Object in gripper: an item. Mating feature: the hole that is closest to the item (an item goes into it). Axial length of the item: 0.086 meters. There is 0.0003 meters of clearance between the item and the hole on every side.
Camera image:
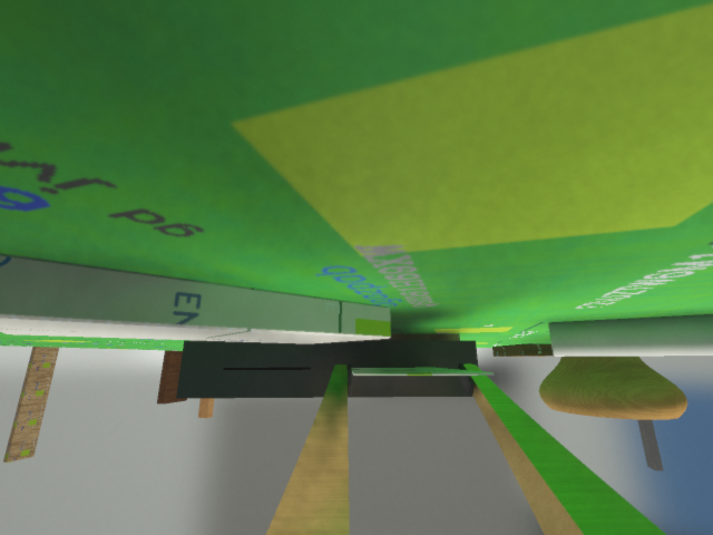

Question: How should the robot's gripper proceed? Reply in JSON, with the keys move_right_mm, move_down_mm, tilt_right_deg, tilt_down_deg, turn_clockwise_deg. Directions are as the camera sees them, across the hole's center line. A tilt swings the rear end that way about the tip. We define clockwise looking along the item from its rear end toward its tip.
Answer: {"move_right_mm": 0.0, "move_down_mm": 0.0, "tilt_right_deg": 0, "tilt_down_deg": 0, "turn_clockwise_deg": 0}

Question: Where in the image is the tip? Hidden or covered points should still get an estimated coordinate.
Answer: (392, 368)

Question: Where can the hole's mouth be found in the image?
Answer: (392, 368)

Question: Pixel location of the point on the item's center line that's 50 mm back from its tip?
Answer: (407, 371)

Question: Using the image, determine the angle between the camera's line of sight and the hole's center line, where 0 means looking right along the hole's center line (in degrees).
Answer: 8°

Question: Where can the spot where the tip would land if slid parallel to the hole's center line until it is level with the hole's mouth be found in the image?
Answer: (392, 368)
